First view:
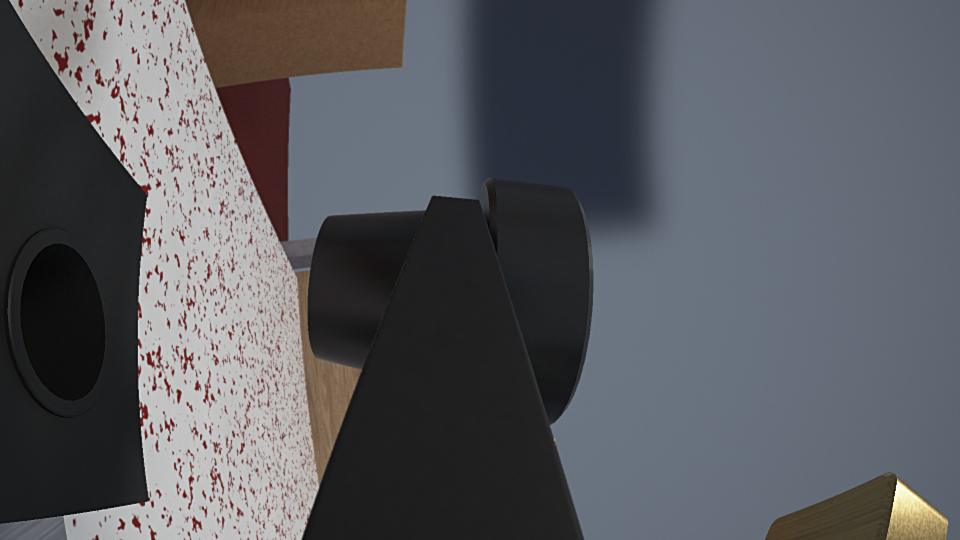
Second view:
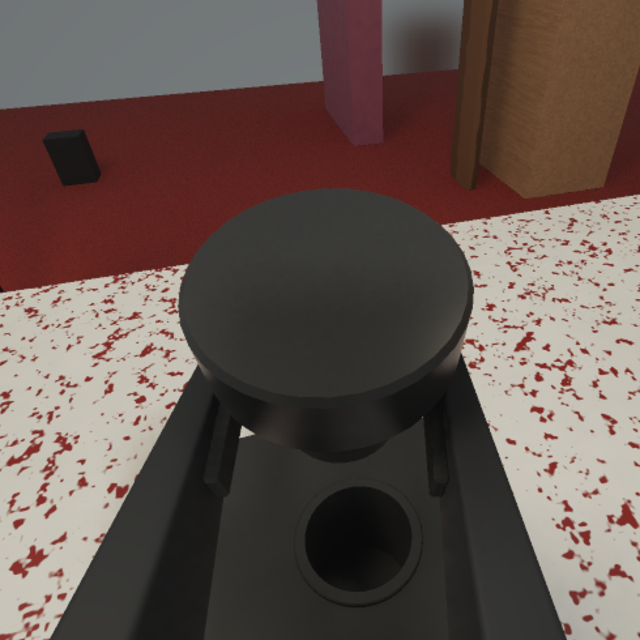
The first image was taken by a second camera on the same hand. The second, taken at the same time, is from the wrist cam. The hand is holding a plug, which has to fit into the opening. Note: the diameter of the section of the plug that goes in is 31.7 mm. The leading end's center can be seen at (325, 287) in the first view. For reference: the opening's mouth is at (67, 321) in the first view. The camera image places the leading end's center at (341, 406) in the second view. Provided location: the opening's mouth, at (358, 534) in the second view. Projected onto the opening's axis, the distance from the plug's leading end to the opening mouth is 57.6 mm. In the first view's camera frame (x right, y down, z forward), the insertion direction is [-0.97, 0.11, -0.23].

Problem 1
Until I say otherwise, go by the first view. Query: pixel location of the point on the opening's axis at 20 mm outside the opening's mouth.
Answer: (144, 313)
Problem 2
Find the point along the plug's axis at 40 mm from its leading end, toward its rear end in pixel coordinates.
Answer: (542, 305)
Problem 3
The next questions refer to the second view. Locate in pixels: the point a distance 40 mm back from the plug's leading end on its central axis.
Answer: (328, 283)
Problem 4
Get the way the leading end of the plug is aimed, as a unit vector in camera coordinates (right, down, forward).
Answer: [0.00, 0.61, 0.79]
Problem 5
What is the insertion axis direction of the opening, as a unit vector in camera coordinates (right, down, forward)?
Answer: [0.03, 0.78, 0.63]
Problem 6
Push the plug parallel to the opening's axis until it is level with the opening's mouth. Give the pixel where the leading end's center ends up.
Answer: (354, 534)
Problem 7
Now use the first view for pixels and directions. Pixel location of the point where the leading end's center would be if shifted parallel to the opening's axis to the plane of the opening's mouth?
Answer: (64, 317)
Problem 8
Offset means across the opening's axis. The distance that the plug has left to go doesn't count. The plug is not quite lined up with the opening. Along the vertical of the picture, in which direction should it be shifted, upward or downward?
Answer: Downward
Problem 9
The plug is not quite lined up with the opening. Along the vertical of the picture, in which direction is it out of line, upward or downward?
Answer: Upward
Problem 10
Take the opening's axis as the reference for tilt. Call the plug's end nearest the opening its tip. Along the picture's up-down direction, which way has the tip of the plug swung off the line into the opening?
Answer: Upward
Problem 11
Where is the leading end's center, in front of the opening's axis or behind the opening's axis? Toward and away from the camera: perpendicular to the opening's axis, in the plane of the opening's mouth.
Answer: in front
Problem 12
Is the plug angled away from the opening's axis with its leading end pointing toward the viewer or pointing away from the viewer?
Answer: away
